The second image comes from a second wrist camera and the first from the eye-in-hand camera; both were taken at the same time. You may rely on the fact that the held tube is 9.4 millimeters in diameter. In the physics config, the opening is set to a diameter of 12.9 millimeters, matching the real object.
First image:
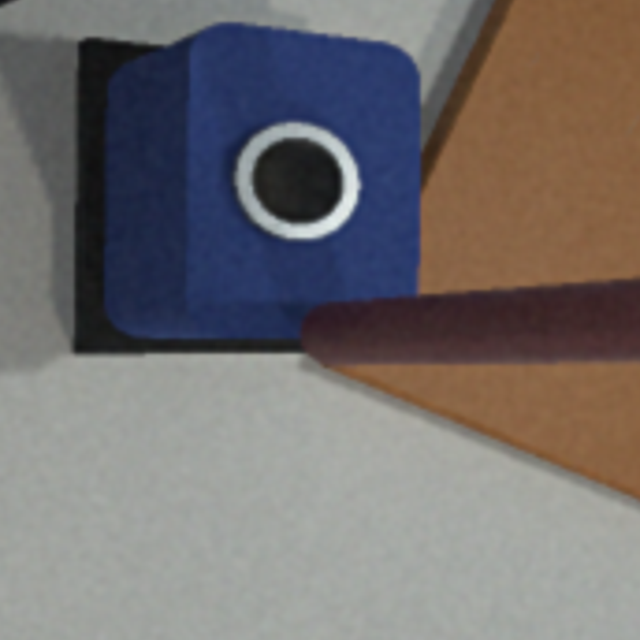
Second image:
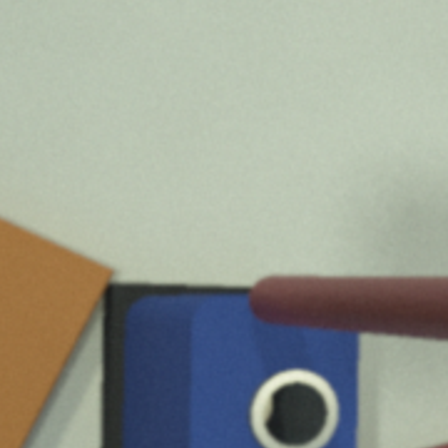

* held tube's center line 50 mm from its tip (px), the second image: [377, 305]
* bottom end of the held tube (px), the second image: [273, 299]
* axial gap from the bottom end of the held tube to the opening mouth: 0.4 mm
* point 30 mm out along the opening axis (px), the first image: [380, 165]
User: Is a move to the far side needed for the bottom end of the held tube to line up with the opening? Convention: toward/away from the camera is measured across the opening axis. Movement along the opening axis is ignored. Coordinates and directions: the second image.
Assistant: yes
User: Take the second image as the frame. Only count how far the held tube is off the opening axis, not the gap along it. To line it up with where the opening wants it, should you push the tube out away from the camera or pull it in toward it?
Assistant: Push out
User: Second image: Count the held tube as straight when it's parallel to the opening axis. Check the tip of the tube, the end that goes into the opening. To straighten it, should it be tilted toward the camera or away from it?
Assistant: Toward the camera
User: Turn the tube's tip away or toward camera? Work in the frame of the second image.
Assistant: toward
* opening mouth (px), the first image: [299, 181]
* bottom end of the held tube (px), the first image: [333, 333]
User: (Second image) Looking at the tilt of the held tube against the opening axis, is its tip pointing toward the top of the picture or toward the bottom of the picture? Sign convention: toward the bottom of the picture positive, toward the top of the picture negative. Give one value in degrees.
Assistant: -1
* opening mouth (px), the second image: [296, 414]
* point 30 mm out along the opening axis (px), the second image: [362, 425]
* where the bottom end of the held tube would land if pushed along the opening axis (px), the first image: [332, 333]
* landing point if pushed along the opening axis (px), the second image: [273, 299]
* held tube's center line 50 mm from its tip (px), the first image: [499, 326]
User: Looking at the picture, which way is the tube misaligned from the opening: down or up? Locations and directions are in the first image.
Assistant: Down
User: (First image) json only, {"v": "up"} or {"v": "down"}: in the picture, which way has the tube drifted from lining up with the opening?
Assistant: {"v": "down"}
